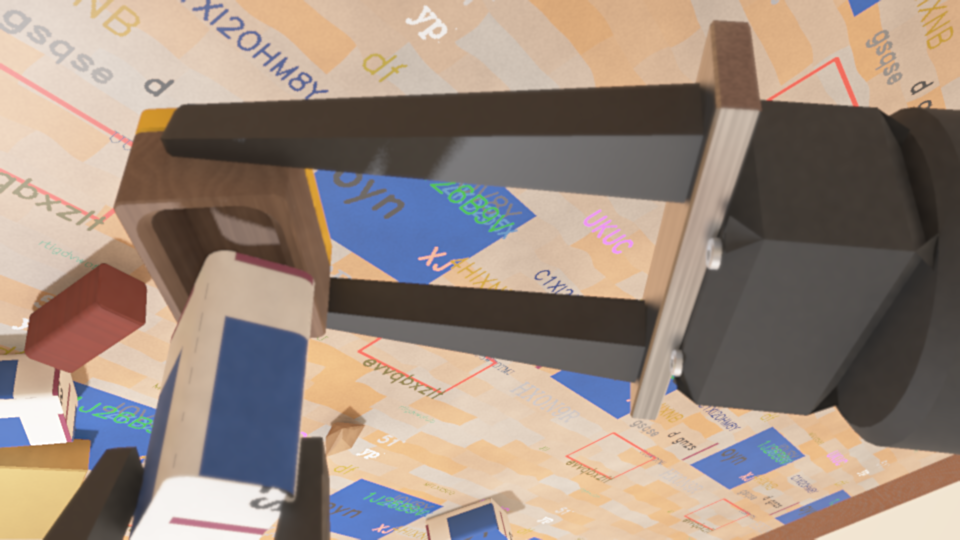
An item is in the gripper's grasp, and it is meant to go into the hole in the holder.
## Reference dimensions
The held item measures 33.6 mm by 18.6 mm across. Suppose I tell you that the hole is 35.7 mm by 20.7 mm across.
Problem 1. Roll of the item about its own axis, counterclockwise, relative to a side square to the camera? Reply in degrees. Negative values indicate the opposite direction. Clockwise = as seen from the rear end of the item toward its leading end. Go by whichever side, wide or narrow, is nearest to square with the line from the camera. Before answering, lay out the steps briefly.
Across its leading end, its midline runs from [188, 299] to [289, 323]
Square to the camera, that would run from [186, 304] to [291, 318]
So it's rolled about 11° clockwise
Final answer: -11
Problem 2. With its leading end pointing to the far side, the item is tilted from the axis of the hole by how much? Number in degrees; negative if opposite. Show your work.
If it were straight, the item would be seen about 56° from end-on
It's seen about 56° from end-on
Its rear end leans 56 - 56 = 0°
Final answer: 0
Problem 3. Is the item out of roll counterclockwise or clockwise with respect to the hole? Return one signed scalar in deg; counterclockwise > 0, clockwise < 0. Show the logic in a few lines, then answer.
Across its leading end, its midline runs from [188, 299] to [289, 323]
Matched to the hole, that would run from [188, 314] to [290, 308]
So it's rolled about 30° clockwise
Final answer: -30
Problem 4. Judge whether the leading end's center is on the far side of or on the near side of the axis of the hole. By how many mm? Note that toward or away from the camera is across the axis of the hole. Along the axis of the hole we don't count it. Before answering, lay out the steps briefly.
Leading end at [240, 311], hole at [230, 279]
Gap along the axis ≈ 5.9 mm
Pushed straight in, it lands at [243, 285]
Its miss has a component of 4.7 px to the far side
Scale that way ≈ 3.14 px/mm
Offset = 4.7 / 3.14 = 1.5 mm
Final answer: far side, 1.5 mm
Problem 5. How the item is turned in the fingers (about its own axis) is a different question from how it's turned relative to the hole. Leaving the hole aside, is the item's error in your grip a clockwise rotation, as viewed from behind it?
Yes
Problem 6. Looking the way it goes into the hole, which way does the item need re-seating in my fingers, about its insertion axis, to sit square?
Counterclockwise
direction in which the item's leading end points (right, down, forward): [-0.05, -0.79, 0.61]
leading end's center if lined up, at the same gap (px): [226, 305]
